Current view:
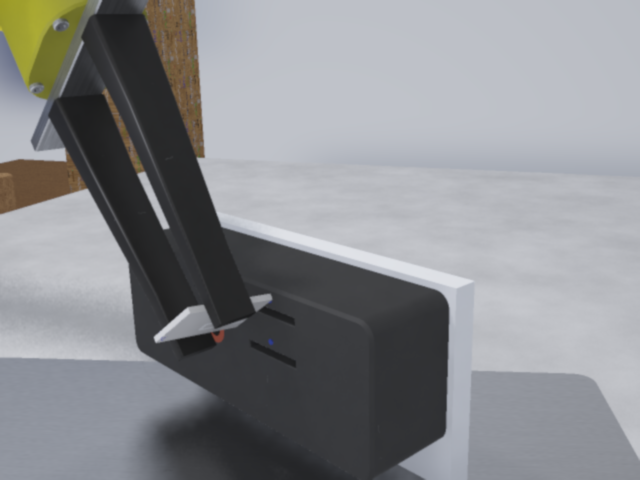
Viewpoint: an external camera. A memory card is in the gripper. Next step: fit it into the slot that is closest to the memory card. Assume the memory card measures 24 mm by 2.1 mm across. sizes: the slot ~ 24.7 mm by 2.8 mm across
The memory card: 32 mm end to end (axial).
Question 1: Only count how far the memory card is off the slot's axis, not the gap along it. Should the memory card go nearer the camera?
Yes

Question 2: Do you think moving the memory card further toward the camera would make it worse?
No

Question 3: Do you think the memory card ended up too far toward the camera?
No

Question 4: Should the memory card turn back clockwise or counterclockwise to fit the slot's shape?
clockwise

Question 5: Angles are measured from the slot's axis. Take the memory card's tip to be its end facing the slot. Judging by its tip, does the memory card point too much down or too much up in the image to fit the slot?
down

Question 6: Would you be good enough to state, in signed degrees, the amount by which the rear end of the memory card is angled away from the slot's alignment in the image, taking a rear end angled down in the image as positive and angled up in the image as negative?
-6°

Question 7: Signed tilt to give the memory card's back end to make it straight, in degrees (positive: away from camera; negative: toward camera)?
+3°

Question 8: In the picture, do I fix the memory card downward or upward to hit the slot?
Fix it downward in the picture.

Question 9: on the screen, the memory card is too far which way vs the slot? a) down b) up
b

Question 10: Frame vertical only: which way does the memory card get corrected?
Toward the bottom
